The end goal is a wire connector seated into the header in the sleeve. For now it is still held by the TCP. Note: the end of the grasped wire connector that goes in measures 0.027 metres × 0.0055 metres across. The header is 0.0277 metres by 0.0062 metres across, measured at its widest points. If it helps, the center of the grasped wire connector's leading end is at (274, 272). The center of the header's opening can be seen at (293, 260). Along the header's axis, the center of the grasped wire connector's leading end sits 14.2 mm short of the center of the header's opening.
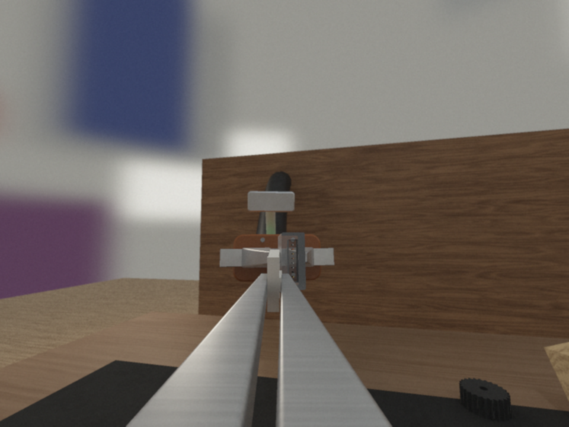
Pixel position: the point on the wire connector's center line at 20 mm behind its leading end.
(273, 283)
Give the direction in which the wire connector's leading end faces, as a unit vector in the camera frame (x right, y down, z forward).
[0.01, -0.08, 1.00]
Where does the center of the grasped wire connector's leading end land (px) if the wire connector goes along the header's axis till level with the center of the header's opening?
(273, 270)
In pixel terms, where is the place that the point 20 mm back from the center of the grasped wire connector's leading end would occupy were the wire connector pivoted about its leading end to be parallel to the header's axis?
(277, 274)
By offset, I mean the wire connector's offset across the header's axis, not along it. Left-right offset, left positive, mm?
13.2 mm
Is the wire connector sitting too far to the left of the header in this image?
Yes
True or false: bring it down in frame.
False
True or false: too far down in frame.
True
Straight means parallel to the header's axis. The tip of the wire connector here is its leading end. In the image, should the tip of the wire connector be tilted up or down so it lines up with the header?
down
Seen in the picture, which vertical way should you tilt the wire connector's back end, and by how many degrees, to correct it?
Up, 14°
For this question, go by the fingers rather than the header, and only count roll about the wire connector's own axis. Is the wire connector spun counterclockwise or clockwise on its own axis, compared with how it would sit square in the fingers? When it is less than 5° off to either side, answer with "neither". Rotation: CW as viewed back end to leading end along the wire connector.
neither
